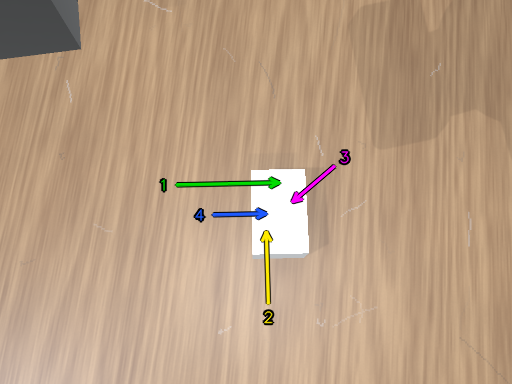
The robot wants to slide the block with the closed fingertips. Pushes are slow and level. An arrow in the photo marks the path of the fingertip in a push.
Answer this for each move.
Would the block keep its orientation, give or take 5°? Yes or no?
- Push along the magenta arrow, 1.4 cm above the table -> No
